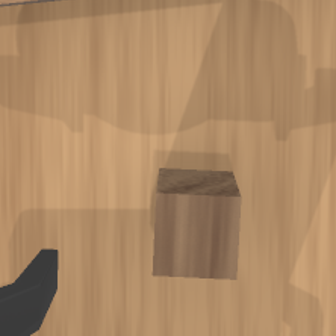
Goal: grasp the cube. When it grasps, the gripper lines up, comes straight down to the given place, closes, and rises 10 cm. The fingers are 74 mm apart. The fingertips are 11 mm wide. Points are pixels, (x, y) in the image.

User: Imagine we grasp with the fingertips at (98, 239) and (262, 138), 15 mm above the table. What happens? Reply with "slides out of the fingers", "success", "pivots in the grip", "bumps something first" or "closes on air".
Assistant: slides out of the fingers
